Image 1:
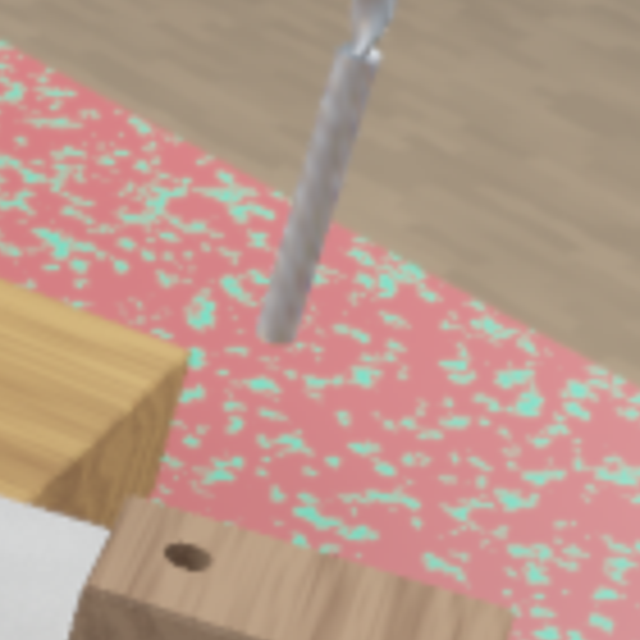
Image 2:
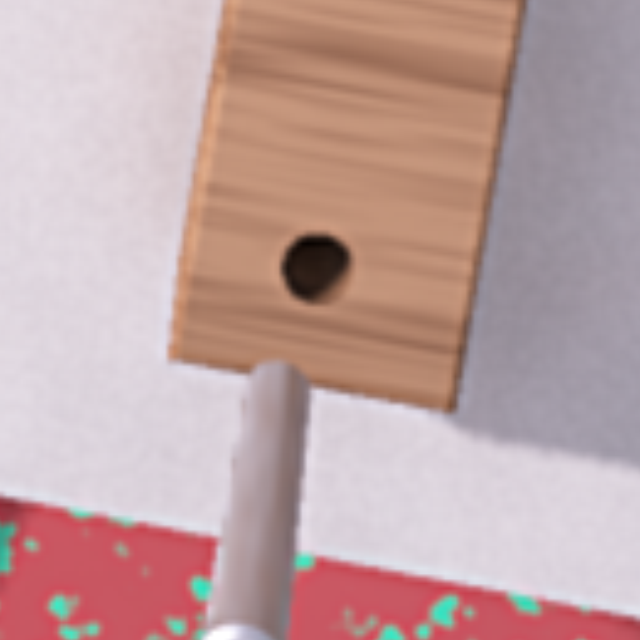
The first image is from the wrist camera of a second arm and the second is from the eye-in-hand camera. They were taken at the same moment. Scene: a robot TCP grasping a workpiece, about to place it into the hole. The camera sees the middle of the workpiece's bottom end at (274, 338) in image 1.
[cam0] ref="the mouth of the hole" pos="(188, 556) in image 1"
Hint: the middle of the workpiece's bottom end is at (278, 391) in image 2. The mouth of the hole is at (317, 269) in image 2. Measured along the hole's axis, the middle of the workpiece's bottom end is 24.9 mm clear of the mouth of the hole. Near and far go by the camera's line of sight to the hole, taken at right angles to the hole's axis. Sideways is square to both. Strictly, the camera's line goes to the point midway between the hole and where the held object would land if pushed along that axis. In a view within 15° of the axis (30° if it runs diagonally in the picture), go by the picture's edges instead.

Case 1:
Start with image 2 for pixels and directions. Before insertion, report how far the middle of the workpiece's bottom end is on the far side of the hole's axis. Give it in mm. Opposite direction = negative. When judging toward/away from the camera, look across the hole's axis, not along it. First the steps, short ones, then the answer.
Image 2: leading end at (278, 391), hole at (317, 269)
Image 1: leading end at (274, 338), hole at (188, 556)
Let g be the gap along the axis, d the offset away from image 2's camera, and s the offset to the right in image 2
s ≈ -2.7 mm
In image 2 it looks 6.5 mm out along the axis: 0.35 g + 0.93 d + 0.02 s = 6.5
In image 1 it looks 22.7 mm out along the axis: 0.84 g - 0.07 d - 0.53 s = 22.7
Solving: g = 25.1 mm, d = -2.4 mm
So: -2.4
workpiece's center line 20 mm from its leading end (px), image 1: (330, 148)
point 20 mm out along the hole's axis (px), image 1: (236, 390)
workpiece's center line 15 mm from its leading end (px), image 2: (261, 516)
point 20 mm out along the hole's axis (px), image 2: (324, 396)
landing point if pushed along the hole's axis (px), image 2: (276, 234)
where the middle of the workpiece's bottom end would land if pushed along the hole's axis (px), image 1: (212, 547)
